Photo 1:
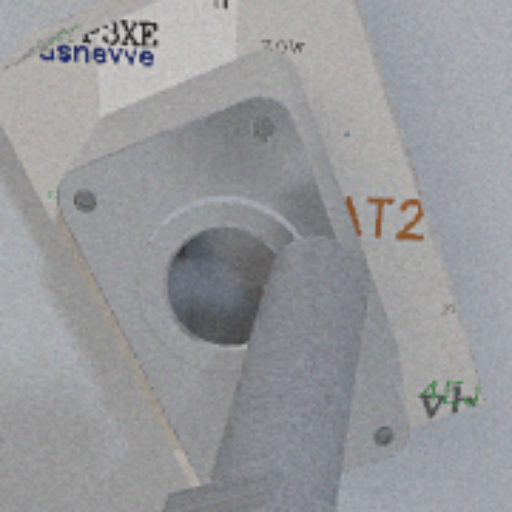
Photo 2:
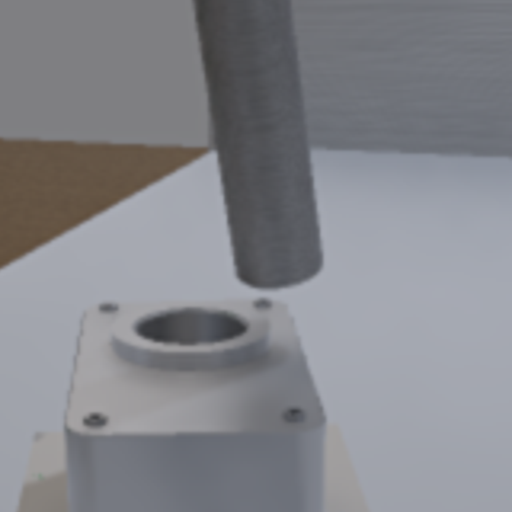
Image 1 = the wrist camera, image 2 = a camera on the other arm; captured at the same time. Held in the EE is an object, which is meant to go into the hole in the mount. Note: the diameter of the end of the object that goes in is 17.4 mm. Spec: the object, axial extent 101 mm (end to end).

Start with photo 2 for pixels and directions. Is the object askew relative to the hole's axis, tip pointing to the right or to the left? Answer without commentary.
right

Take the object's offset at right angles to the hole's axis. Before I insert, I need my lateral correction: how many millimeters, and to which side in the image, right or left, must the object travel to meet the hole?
18 mm, left

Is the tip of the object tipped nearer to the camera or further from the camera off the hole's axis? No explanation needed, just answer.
further

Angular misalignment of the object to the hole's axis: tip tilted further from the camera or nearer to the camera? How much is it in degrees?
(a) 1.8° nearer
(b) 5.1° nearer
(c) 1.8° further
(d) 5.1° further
d
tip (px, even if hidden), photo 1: (319, 280)
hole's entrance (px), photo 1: (227, 291)
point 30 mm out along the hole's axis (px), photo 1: (215, 361)
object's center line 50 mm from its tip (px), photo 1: (281, 455)
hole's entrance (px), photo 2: (190, 325)
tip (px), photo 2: (280, 274)
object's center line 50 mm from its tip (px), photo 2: (244, 19)
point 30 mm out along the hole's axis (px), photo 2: (188, 177)
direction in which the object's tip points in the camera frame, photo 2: [0.17, 0.90, 0.40]
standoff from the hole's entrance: 10 mm
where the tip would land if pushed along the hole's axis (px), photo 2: (280, 324)
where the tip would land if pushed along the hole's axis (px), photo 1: (319, 258)

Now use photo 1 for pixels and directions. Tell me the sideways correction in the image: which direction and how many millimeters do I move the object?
Left, 16 mm

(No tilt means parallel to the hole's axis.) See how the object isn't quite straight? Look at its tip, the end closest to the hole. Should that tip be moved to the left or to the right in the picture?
Left

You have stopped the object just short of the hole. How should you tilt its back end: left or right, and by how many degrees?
Right, 5.3°
